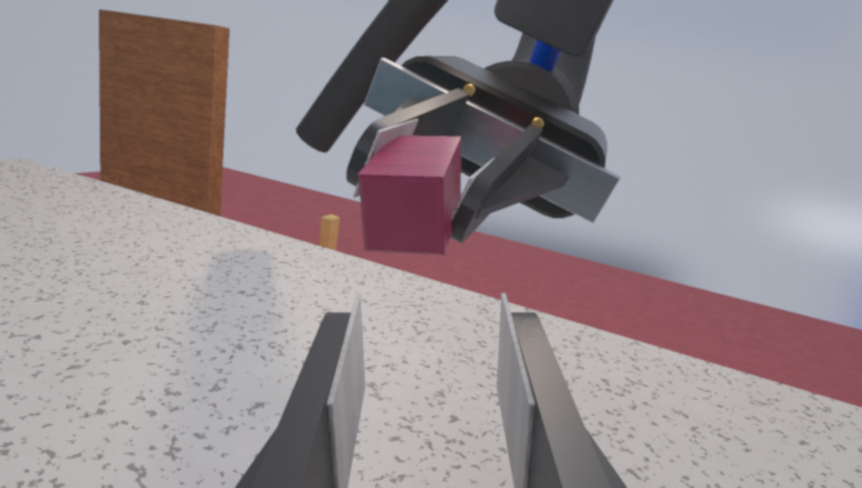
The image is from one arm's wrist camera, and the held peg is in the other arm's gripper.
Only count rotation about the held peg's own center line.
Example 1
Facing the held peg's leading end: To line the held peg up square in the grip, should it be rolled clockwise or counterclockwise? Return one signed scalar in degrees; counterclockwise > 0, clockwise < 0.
-23
